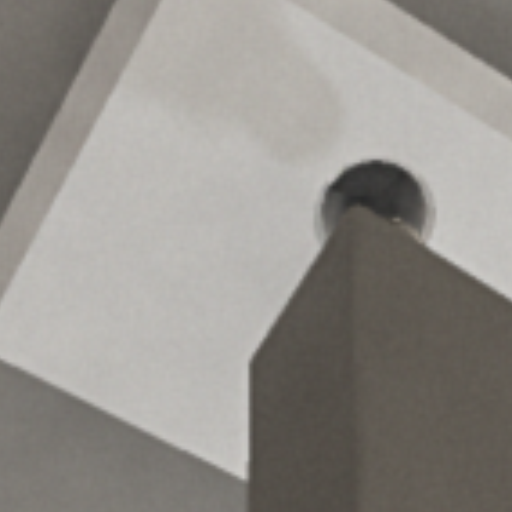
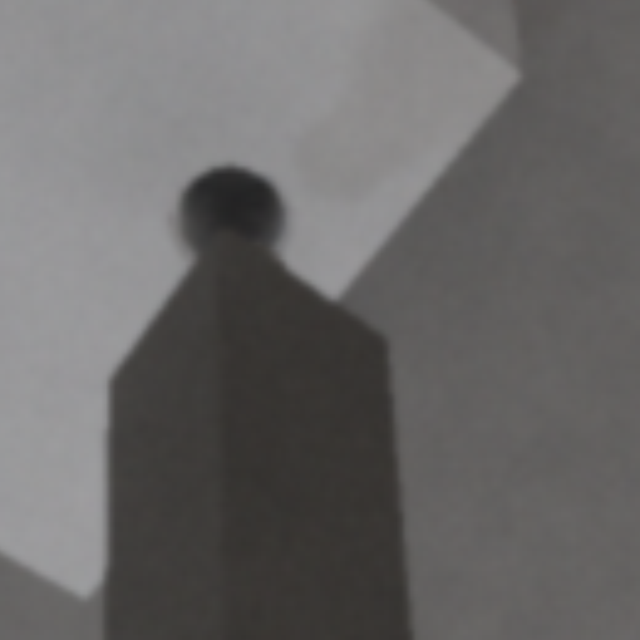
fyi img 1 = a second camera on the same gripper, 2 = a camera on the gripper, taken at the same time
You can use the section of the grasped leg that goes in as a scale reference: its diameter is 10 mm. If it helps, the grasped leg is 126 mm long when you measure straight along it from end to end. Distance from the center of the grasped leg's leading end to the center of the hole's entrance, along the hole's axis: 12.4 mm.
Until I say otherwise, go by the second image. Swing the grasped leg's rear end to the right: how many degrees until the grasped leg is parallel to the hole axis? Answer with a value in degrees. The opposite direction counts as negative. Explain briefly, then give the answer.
Leading end at (244, 284)
50 mm back along its center line: (253, 556)
If it were straight, that would be at (239, 599)
The difference has a component of 12.6 px to the right
At about 11.36 px/mm, that's 12.6 / 11.36 = 1.1 mm
Its rear end leans asin(1.1 / 50) = 1° that way, so its leading end points to the left
So: -1

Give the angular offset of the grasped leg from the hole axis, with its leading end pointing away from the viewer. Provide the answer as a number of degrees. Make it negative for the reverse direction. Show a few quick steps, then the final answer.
If it were straight, the grasped leg would be seen about 32° from end-on
It's seen about 26° from end-on
Its rear end leans 32 - 26 = 6° toward the viewer, so its leading end points away from the viewer
So: 6
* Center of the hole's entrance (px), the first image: (374, 217)
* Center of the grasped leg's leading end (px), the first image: (382, 259)
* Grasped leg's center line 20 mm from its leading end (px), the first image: (385, 357)
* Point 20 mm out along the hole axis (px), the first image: (395, 310)
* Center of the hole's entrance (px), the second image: (230, 222)
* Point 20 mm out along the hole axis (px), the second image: (228, 330)
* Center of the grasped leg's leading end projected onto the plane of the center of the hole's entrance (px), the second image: (245, 218)
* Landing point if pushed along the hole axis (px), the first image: (370, 203)
